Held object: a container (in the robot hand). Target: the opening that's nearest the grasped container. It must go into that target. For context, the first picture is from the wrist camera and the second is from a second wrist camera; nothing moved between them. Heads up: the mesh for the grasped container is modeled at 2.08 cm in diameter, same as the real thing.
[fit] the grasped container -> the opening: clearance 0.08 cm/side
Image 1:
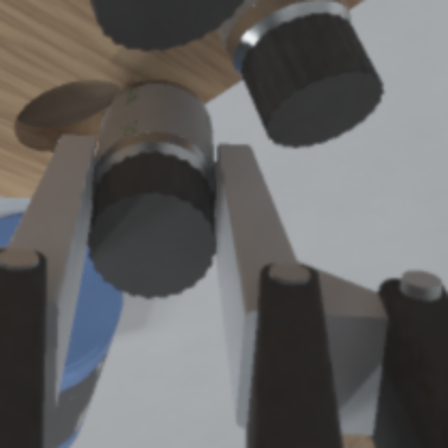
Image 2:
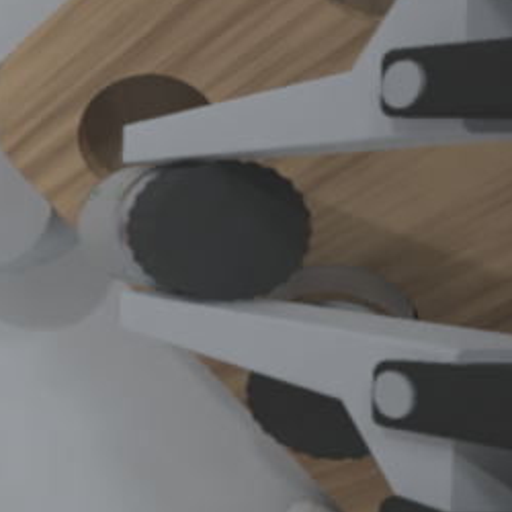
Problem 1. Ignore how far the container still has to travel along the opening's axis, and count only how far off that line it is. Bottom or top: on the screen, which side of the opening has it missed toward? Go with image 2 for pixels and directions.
bottom
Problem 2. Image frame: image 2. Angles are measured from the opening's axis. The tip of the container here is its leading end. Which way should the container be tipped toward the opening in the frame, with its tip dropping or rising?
rising
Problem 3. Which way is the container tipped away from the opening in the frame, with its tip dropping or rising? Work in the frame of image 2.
dropping
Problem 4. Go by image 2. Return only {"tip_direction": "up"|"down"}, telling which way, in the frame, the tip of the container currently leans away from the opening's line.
{"tip_direction": "down"}
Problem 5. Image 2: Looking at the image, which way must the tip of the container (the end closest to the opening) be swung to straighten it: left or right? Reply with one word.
right
